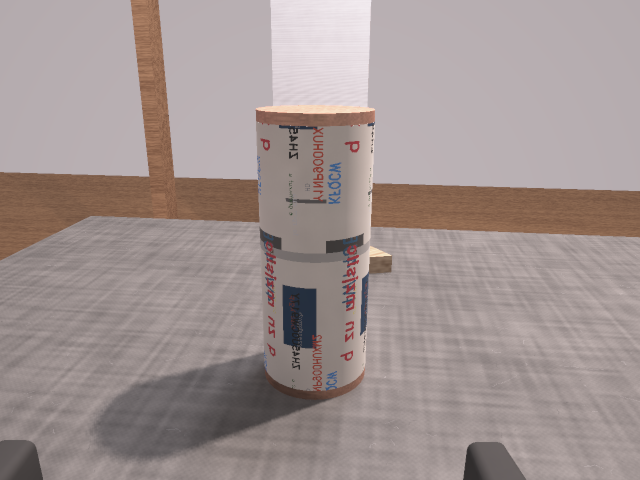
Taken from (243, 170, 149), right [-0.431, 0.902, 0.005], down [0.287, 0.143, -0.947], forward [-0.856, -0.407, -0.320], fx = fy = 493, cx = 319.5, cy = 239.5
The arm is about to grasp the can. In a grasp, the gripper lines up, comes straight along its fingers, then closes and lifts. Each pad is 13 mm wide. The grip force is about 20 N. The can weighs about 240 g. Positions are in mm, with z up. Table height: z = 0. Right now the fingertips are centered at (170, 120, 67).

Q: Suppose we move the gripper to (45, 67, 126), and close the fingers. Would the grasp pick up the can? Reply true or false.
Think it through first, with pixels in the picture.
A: Open fingertips: (195, 127) and (407, 128)
Their height above the table: 126 mm
Way in: clear.
The fingers overlap it by 23 mm from their tips.
Width at the pads: 52 mm
Once gripped, the pads press on it about 5° from head-on.
Weight: about 240 g
Center of mass: (315, 250)
The pads can hold that.
Answer: true
